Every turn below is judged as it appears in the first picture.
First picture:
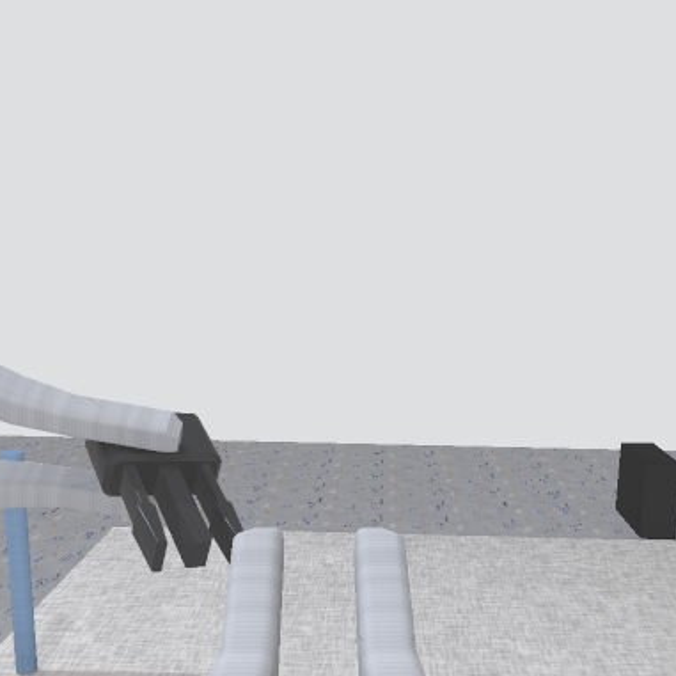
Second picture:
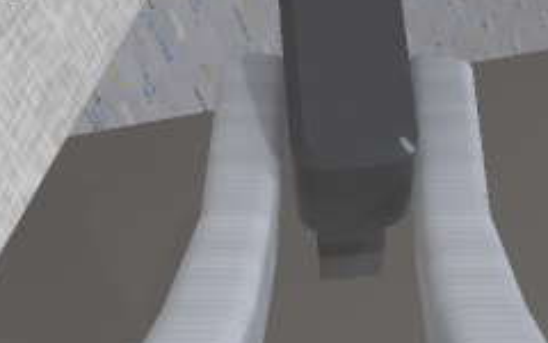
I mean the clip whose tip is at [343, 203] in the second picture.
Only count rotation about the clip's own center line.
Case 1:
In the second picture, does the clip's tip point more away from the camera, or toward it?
away
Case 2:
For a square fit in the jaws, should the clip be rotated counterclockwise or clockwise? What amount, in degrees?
counterclockwise, 5 degrees
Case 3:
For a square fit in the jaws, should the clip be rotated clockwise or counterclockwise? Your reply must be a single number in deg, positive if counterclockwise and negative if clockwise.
+5
